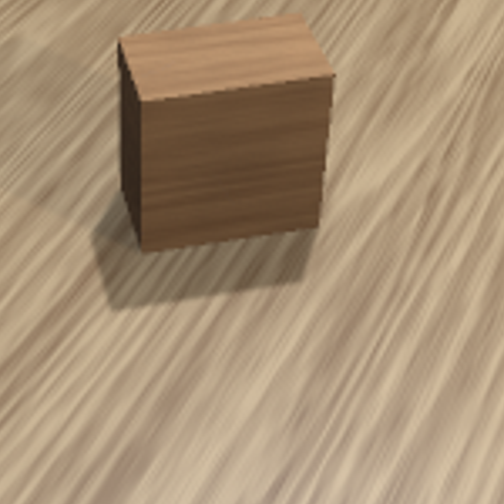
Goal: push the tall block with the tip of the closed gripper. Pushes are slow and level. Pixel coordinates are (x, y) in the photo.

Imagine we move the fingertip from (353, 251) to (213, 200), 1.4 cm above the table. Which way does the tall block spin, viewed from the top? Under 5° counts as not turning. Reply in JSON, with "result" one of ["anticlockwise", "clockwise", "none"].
{"result": "clockwise"}
